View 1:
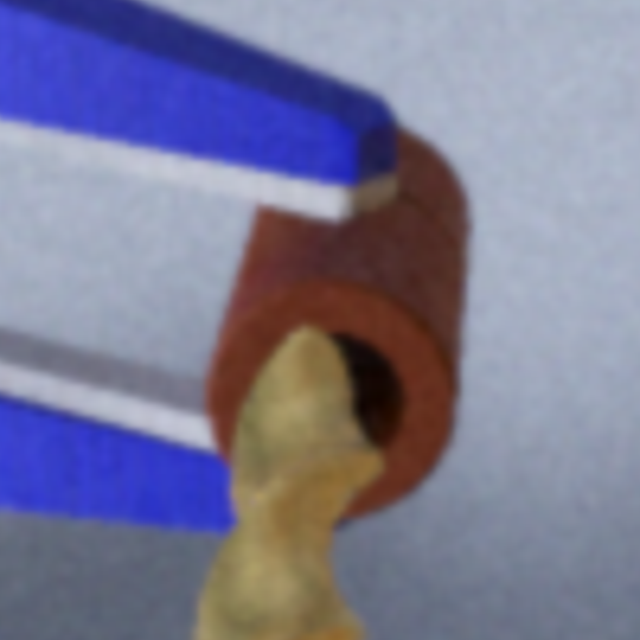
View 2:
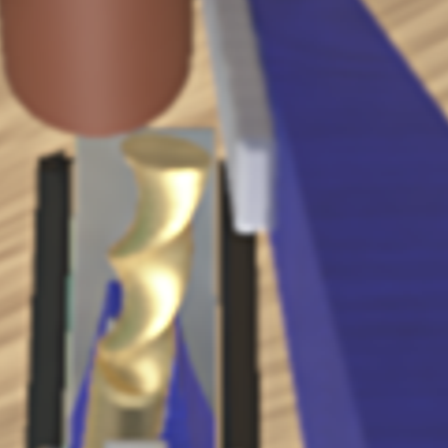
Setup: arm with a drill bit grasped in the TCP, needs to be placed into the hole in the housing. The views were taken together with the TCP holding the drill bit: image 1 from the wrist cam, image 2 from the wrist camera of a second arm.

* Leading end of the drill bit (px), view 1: [317, 396]
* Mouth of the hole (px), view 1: [330, 403]
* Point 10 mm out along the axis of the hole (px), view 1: [318, 469]
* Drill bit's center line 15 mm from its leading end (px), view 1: [297, 530]
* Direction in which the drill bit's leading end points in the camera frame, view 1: [0.07, -0.44, 0.89]
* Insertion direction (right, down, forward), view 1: [0.08, -0.38, 0.92]
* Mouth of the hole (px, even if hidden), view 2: [97, 57]
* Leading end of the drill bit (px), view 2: [165, 152]
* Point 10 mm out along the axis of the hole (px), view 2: [100, 132]
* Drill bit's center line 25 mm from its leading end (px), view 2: [142, 303]
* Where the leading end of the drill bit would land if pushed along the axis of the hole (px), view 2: [167, 56]
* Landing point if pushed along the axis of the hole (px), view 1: [333, 314]
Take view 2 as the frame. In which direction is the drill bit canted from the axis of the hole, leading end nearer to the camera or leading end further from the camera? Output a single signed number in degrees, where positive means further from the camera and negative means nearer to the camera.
0
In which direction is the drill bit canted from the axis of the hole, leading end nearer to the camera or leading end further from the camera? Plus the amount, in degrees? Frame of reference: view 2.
0 deg
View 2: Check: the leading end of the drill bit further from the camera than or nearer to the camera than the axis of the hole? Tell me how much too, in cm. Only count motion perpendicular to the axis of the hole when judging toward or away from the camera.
0.00 cm
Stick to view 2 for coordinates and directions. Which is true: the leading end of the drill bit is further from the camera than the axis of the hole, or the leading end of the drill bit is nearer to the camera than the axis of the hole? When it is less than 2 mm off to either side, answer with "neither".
neither
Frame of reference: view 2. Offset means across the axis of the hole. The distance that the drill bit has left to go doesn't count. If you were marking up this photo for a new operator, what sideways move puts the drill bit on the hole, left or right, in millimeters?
Left, 4.7 mm
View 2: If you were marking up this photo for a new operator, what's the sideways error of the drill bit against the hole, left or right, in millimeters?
Right, 4.7 mm
